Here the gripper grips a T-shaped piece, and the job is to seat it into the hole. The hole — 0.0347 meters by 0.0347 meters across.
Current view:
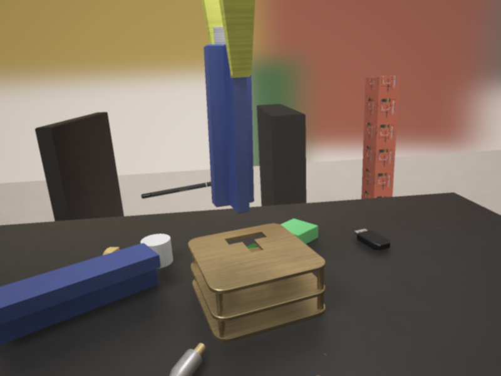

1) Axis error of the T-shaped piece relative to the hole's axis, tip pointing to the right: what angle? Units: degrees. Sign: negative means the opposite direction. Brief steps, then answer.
Tip at x=237, y=207
50 mm back along its center line: x=235, y=147
If it were straight, that would be at x=233, y=147
The difference has a component of 1.9 px to the right
At about 1.27 px/mm, that's 1.9 / 1.27 = 1.5 mm
Its rear end leans asin(1.5 / 50) = 2° that way, so its tip points to the left
So: -2

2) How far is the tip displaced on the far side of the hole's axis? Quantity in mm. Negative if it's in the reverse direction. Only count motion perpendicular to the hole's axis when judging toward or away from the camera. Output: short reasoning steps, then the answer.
Tip at x=237, y=207, hole at x=250, y=242
Gap along the axis ≈ 31.6 mm
Pushed straight in, it lands at x=239, y=242
Its miss has a component of 1.4 px further from the camera
Scale that way ≈ 0.5 px/mm
Offset = 1.4 / 0.5 = 2.8 mm
So: 2.8

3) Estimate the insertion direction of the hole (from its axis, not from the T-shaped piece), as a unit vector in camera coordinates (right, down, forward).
[0.05, 0.96, 0.28]

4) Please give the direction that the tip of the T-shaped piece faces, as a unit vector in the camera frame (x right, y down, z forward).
[0.02, 0.96, 0.27]

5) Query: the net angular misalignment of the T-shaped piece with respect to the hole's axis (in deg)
2

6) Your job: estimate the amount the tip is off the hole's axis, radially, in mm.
9.4
